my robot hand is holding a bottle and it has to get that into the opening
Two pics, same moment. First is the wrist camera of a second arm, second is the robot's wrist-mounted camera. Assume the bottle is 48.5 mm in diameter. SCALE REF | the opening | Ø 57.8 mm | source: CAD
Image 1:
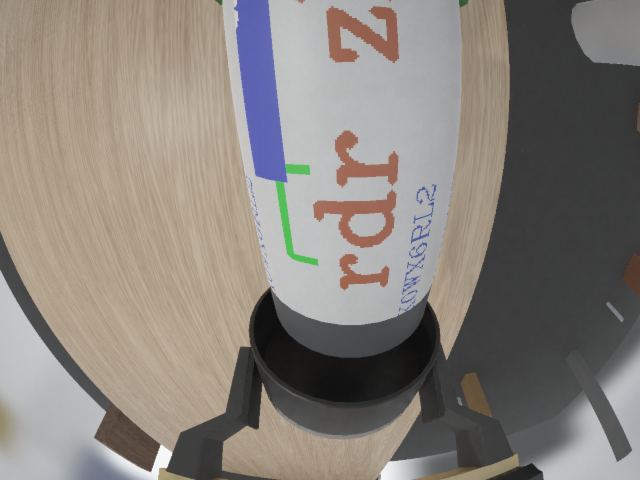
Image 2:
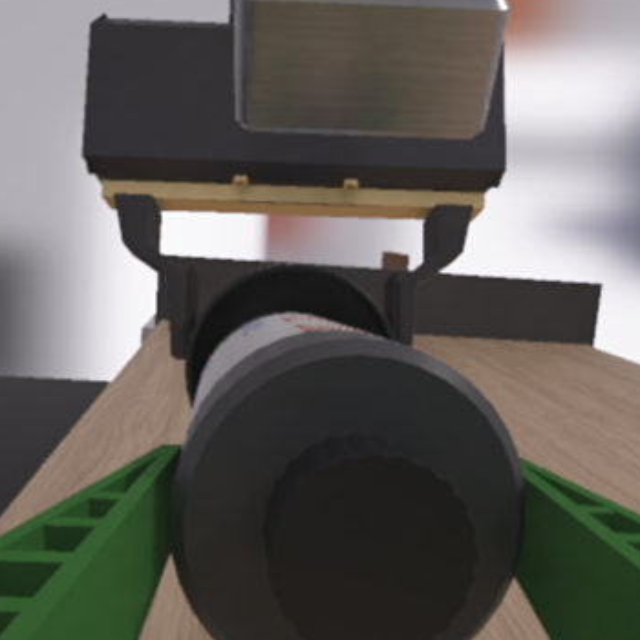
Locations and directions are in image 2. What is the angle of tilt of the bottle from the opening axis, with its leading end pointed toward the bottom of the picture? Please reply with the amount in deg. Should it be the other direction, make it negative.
2
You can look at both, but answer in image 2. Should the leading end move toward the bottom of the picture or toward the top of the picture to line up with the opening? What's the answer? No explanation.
up
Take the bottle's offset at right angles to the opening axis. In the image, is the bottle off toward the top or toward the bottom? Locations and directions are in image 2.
Bottom
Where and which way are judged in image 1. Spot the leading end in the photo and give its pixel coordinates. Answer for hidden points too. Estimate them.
(350, 298)
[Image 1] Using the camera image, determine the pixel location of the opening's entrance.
(346, 317)
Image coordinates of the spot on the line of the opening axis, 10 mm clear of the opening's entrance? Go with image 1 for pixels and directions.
(348, 294)
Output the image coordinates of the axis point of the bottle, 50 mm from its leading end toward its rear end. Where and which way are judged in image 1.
(348, 139)
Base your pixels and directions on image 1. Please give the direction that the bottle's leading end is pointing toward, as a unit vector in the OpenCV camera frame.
[0.07, 0.82, 0.57]
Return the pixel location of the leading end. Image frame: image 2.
(285, 398)
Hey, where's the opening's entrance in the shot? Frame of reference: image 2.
(292, 372)
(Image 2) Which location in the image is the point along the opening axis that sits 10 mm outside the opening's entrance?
(293, 378)
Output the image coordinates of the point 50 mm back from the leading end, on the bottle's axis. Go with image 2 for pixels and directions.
(306, 435)
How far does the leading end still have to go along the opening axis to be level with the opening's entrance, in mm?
1.9 mm
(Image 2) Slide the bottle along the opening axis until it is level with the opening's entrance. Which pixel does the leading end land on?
(285, 396)
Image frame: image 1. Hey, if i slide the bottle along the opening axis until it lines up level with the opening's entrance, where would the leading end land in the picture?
(349, 302)
